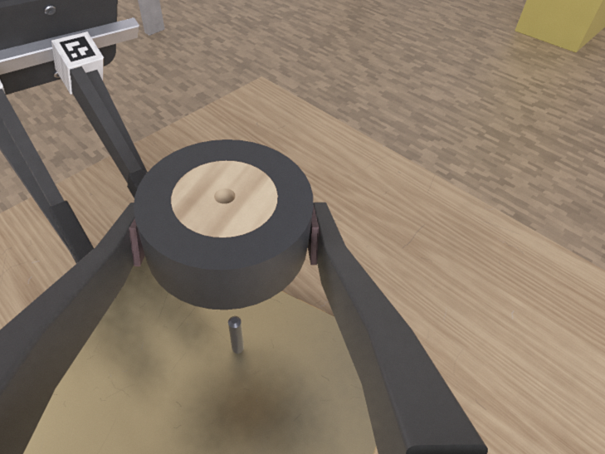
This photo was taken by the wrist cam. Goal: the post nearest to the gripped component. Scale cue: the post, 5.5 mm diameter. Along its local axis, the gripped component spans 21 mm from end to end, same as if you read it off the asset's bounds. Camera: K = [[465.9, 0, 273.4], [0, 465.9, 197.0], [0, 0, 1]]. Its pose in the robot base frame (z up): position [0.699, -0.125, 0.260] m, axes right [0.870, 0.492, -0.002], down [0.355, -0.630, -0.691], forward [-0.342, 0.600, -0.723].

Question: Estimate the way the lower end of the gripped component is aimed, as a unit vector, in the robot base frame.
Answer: [-0.03, -0.02, -1.00]
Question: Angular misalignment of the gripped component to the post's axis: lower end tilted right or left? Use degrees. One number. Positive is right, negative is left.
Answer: -2.0
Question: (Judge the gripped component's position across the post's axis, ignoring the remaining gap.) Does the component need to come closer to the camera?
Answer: Yes.
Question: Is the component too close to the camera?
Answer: No.
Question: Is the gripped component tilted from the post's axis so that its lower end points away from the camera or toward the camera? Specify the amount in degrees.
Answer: 0.4° away
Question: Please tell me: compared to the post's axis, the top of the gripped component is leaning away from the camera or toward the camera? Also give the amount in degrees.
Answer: 0.4° toward
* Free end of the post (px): (234, 320)
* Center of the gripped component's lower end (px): (227, 239)
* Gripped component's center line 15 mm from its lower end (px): (225, 209)
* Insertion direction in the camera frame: [0.00, 0.69, 0.72]
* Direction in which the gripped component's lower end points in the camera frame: [-0.03, 0.69, 0.72]
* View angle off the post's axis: 29.3°
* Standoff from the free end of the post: 52.0 mm
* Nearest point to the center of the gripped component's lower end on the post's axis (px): (224, 242)
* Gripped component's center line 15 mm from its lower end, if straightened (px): (224, 209)
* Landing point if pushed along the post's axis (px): (236, 317)
